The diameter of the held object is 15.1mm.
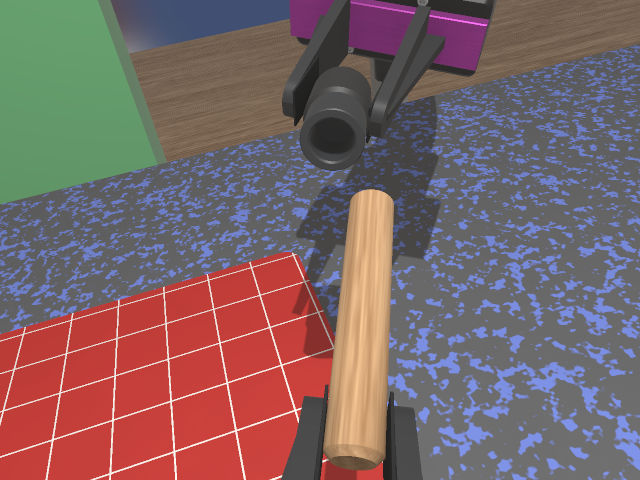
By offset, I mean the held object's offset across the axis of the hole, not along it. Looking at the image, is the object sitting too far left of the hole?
No
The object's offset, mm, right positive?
16 mm
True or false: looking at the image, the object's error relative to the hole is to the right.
True
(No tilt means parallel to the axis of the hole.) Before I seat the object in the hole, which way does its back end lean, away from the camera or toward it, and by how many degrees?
Away from the camera, by 18.5 degrees.
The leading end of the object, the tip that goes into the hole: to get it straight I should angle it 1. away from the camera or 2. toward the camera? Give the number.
1
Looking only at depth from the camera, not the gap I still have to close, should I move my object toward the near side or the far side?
Toward the near side.
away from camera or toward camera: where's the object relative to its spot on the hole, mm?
away from camera, 16 mm
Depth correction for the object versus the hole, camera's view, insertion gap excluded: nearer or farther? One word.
nearer
